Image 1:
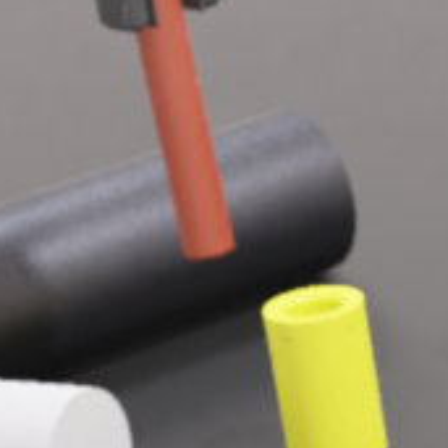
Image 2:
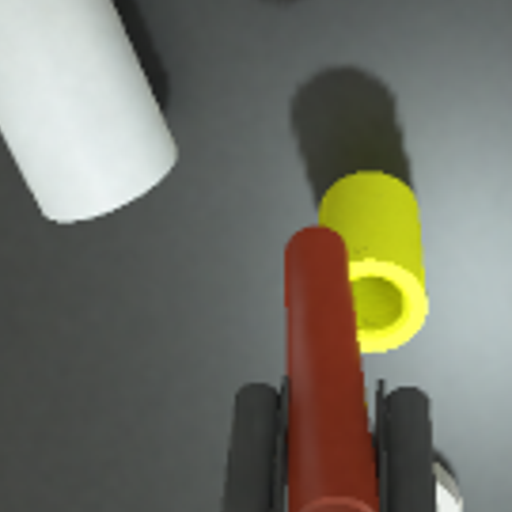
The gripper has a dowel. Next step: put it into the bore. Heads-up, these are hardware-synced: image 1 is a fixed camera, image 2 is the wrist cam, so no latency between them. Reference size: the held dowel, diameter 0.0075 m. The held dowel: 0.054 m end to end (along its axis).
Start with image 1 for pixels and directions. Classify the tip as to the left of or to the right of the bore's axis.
left
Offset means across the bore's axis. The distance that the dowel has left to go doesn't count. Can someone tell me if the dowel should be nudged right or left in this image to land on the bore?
It should be nudged right.
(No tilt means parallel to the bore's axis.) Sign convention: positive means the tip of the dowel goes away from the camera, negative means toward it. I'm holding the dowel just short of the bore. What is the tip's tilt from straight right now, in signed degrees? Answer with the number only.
-9
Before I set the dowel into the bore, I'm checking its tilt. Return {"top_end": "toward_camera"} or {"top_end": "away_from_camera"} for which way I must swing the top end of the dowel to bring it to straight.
{"top_end": "toward_camera"}
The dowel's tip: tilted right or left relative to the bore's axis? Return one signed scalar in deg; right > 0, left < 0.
+2
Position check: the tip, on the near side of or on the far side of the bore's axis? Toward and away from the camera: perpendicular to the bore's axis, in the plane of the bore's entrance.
far side
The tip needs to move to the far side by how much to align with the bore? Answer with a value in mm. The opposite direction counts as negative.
-7
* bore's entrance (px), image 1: (313,304)
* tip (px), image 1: (210,253)
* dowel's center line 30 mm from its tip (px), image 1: (166,53)
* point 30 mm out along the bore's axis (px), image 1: (280,109)
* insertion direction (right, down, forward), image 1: [0.11, 0.89, 0.43]
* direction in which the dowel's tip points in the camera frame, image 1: [0.18, 0.94, 0.30]
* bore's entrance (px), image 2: (370,307)
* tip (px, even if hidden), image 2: (316,252)
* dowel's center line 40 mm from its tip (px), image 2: (329,437)
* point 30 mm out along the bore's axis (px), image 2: (372,462)
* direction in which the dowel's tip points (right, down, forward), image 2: [-0.04, -0.57, 0.82]
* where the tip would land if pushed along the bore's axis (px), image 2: (318,218)
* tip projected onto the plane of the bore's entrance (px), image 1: (219,305)
